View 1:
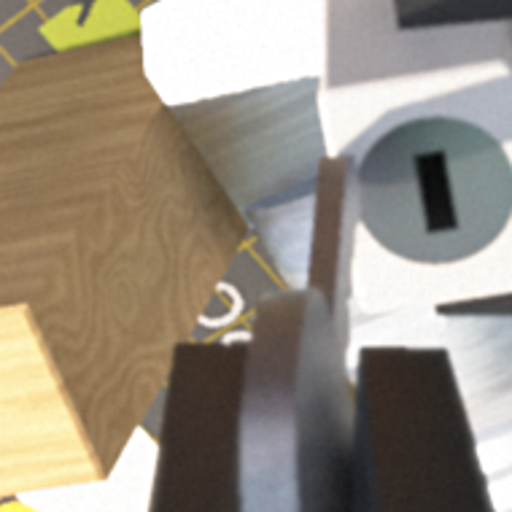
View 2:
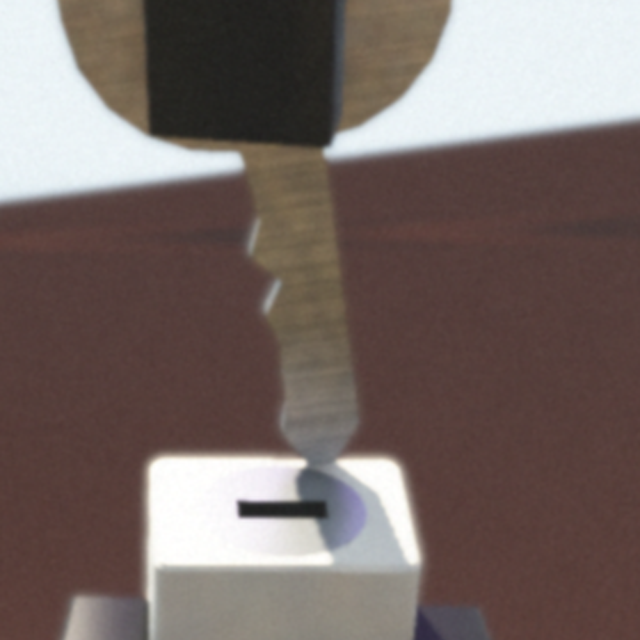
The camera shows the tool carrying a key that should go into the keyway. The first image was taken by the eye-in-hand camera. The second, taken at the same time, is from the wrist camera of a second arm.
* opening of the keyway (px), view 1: (435, 191)
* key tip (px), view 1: (342, 167)
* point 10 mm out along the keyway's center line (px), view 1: (441, 249)
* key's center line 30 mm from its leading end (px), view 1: (318, 433)
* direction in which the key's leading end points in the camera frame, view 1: [0.08, -0.57, 0.82]
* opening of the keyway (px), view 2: (282, 509)
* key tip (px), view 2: (321, 458)
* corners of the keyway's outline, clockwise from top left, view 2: (235, 500), (325, 501), (329, 519), (237, 518)
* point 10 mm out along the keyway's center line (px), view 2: (289, 389)
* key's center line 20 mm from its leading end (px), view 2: (286, 206)
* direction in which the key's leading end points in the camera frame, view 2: [0.15, 0.87, 0.47]
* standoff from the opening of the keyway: 0.4 mm
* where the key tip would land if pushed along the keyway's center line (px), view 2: (321, 463)
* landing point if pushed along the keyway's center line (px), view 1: (342, 165)
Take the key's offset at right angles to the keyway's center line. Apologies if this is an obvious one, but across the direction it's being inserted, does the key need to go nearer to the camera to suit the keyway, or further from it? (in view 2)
nearer
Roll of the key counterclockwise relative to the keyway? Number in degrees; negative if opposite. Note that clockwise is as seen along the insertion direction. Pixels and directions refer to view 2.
-2
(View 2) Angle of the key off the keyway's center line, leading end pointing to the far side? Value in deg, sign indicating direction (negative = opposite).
-4
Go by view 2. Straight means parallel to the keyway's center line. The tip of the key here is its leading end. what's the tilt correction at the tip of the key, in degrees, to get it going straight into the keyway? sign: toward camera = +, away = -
-4°
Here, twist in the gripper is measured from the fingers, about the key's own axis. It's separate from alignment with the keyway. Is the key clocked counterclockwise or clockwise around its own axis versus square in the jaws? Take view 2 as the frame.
counterclockwise
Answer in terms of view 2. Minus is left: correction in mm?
-2.6 mm
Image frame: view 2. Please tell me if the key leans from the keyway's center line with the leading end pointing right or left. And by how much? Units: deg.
right, 11 degrees
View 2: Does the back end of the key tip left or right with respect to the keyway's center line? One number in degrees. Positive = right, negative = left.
-11
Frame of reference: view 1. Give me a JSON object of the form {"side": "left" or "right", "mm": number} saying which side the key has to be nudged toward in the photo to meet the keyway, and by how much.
{"side": "right", "mm": 6.8}
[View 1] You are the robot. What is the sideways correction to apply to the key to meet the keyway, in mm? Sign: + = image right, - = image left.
+6.8 mm
